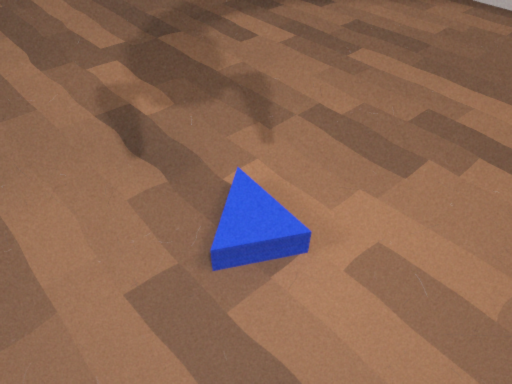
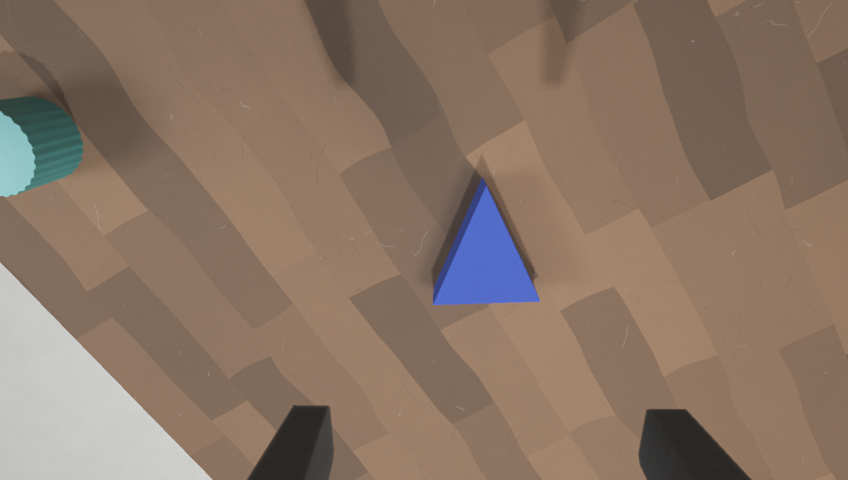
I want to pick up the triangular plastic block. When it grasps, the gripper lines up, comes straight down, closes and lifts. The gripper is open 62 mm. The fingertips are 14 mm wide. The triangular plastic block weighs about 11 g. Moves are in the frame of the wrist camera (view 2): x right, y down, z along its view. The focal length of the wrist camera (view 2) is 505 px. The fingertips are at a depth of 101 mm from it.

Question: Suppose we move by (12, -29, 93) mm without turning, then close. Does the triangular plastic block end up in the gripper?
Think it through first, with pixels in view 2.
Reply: Open fingertips: (406, 262) and (567, 263)
Their height above the table: 5 mm
Way in: clear.
The fingers overlap it by 8 mm from their tips.
Width at the pads: 35 mm
Once gripped, the pads press on it about 25° from head-on.
Weight: about 11 g
Center of mass: (484, 259), 3 mm horizontally from the middle of where it's gripped
The pads can hold that.
Answer: Yes

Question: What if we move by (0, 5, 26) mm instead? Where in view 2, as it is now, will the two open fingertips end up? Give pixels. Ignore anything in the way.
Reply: (350, 408) and (596, 410)

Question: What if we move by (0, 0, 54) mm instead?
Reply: (363, 363) and (566, 365)

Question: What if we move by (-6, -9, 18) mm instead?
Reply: (320, 362) and (584, 365)

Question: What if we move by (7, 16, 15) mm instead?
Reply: (374, 473) and (644, 477)

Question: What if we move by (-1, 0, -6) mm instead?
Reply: (321, 439) and (649, 443)

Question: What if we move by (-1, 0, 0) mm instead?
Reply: (326, 428) and (636, 432)
